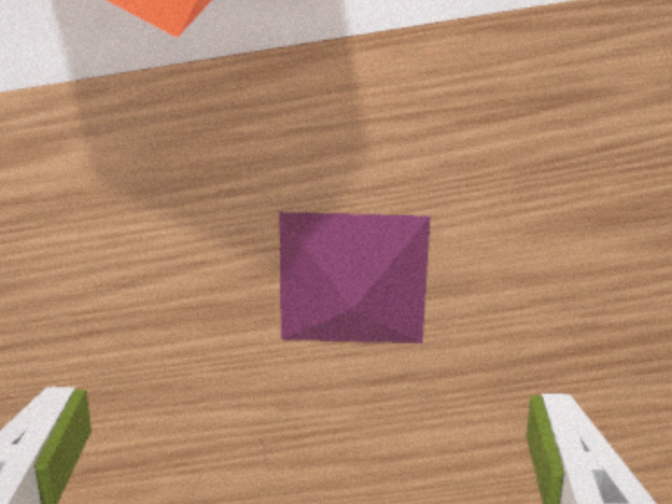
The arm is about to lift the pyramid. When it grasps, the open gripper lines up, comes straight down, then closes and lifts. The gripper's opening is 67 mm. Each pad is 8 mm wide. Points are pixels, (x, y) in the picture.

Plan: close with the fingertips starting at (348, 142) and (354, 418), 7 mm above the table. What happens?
It slips out of the fingers as they lift.
